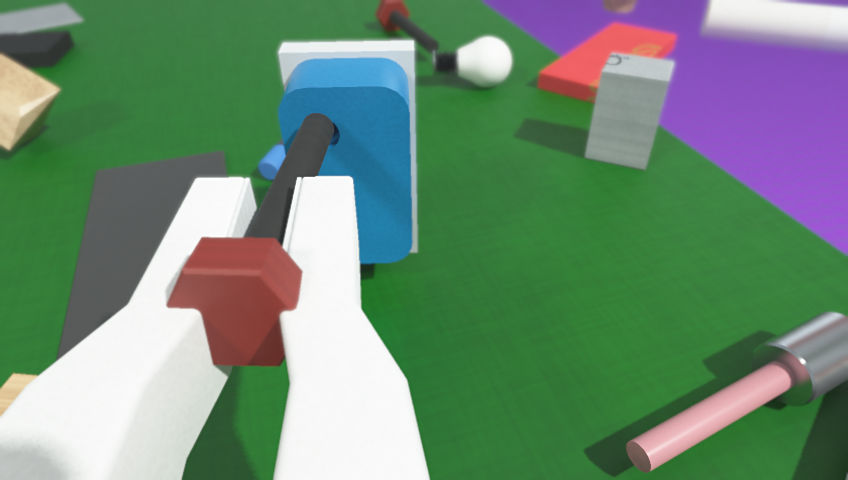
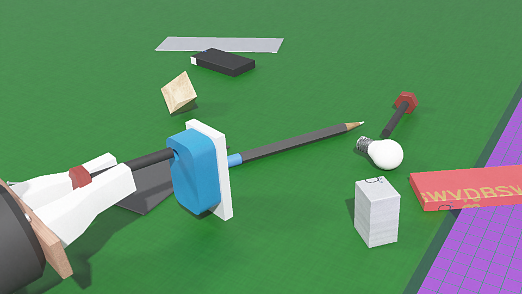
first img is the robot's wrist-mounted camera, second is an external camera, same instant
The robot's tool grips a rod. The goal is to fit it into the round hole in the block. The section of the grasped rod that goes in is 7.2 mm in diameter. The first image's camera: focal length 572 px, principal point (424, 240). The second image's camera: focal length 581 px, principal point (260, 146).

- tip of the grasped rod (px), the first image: (318, 127)
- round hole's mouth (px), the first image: (322, 134)
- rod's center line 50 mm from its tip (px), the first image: (260, 260)
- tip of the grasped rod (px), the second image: (171, 152)
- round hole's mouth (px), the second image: (175, 154)
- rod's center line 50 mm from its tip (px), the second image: (97, 177)
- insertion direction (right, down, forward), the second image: [0.75, -0.37, 0.56]
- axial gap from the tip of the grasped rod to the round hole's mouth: 3 mm
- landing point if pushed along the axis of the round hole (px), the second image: (174, 150)
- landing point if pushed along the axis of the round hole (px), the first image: (319, 122)
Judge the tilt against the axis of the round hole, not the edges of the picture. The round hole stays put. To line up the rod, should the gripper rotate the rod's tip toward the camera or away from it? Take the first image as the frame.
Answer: Rotate the tip 2.2° toward the camera.
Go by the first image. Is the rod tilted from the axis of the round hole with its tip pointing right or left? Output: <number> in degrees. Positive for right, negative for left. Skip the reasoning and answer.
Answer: 4.4
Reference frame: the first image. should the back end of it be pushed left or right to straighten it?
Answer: right
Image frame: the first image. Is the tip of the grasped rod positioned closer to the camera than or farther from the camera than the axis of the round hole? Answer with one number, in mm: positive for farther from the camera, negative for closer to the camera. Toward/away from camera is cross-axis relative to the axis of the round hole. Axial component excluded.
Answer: -3
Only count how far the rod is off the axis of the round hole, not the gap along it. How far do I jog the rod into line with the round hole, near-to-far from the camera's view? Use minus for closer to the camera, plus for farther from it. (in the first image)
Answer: +3 mm
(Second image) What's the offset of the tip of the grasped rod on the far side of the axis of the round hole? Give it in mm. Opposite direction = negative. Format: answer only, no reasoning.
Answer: -1
